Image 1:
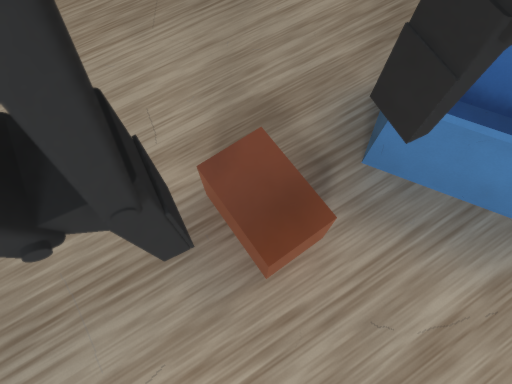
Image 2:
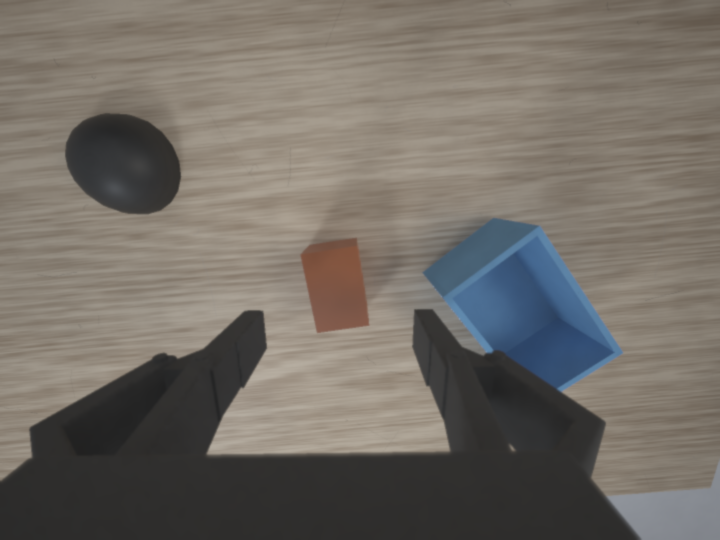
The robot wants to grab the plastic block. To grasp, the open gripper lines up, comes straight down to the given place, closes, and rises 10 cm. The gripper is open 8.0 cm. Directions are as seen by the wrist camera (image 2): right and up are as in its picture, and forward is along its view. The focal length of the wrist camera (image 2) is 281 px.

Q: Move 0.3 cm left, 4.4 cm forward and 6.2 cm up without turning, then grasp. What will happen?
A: It slips out as the fingers close.

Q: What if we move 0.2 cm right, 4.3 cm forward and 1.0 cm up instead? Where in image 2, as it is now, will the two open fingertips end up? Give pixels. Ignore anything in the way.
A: (290, 302) and (404, 301)

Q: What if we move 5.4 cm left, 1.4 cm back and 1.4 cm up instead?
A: (146, 307) and (309, 306)
